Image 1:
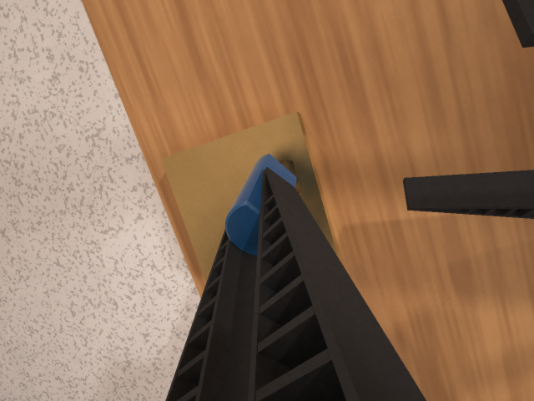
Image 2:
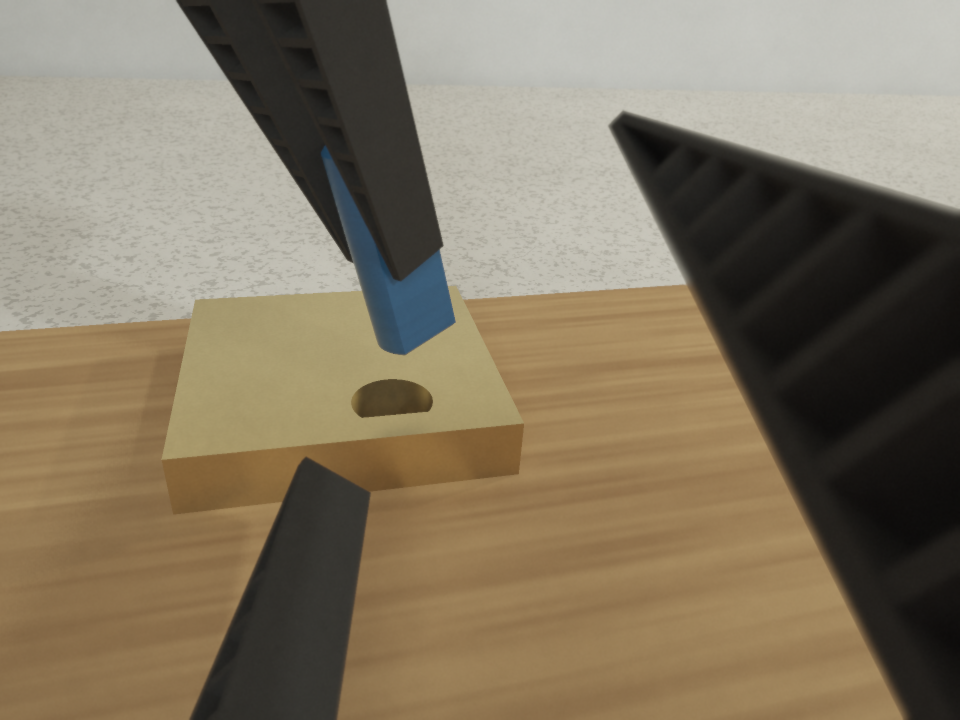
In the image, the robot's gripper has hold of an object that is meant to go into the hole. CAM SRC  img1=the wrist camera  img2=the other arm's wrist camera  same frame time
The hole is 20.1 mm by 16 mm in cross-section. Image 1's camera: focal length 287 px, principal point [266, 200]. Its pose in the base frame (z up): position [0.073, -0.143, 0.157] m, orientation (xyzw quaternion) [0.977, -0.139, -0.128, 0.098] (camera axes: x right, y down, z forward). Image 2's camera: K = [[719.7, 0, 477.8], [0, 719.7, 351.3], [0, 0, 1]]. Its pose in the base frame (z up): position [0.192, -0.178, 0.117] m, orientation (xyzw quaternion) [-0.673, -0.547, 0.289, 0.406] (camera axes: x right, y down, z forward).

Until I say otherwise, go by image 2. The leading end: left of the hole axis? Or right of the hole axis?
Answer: Right
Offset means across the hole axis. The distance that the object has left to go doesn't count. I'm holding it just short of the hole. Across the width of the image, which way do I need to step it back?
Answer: To the left.
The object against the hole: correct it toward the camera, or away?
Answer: toward the camera
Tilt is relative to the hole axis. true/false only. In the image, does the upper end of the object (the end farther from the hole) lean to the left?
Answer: true
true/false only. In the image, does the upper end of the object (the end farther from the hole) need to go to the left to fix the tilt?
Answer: false
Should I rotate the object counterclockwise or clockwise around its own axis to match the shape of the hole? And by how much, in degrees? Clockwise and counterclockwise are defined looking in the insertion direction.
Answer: 30° clockwise
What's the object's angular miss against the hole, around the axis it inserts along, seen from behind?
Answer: 30 degrees counterclockwise
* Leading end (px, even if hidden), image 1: [275, 173]
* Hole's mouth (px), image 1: [286, 179]
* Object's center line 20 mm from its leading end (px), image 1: [268, 192]
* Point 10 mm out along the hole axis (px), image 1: [282, 183]
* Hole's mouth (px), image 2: [392, 400]
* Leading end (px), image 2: [417, 334]
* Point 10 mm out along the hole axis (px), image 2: [392, 366]
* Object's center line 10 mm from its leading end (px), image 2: [407, 297]
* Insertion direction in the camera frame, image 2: [-0.05, 0.86, 0.50]
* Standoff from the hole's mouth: 18 mm
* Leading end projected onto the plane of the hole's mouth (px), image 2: [416, 398]
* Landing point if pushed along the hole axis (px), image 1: [282, 168]
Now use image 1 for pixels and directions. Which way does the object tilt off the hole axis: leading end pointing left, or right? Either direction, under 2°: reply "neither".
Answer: Left
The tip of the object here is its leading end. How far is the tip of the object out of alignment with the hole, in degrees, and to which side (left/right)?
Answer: 4 degrees, left
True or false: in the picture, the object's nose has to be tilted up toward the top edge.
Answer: False
